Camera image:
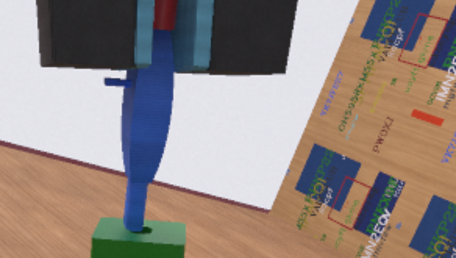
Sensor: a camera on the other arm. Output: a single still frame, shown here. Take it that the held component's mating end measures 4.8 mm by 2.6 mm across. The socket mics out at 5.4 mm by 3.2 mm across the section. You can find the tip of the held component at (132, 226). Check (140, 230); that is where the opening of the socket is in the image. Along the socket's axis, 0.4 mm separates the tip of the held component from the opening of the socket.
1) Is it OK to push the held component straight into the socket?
Not yet. Tilt the held component's back end 3 degrees to the left and 5 degrees away from the viewer, pivoting on its tip. Twist it 14 degrees clockwise, as seen from its back end. Shift the held component 1.2 mm to the right. Then slide it straight in.
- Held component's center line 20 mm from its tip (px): (148, 85)
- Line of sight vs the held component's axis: 73 degrees
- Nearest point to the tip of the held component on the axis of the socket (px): (141, 227)
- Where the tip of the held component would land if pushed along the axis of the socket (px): (132, 229)
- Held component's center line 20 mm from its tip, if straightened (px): (142, 83)
